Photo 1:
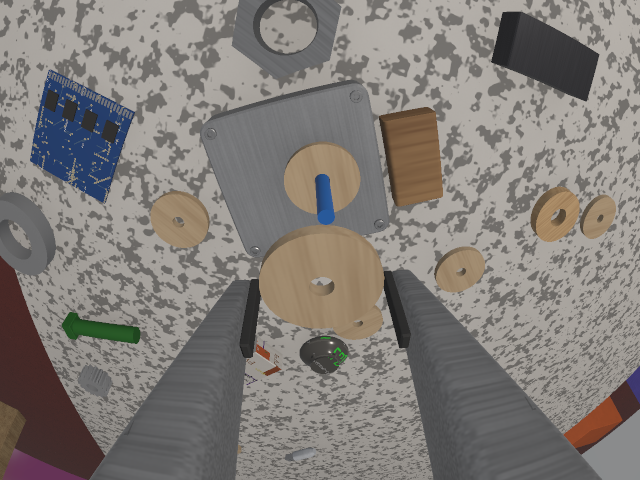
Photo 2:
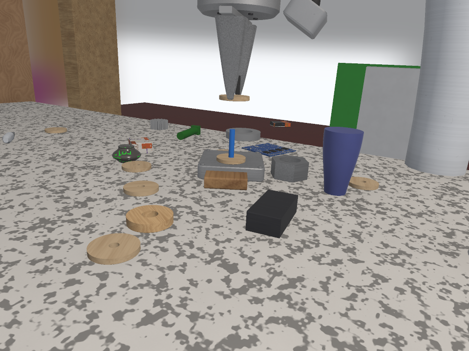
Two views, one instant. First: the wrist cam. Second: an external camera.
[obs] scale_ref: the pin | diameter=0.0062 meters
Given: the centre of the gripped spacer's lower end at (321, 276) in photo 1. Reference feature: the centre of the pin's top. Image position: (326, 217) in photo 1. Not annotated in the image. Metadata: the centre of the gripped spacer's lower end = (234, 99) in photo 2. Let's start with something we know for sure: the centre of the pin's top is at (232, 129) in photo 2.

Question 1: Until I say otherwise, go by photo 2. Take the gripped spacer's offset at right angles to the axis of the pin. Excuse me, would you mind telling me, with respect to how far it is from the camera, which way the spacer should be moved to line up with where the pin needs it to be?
Nearer the camera
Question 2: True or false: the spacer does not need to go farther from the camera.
True
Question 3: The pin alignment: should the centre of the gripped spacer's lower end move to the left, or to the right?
left
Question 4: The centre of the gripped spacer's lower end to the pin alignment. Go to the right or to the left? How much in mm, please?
0.6 mm left
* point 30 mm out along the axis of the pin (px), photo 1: (331, 269)
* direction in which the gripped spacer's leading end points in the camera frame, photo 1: [-0.03, -0.55, 0.83]
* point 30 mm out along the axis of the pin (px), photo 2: (233, 102)
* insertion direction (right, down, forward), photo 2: [-0.05, 0.95, 0.31]
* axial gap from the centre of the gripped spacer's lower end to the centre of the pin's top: 32.6 mm
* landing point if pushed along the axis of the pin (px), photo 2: (232, 128)
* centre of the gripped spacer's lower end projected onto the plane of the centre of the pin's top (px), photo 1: (317, 217)
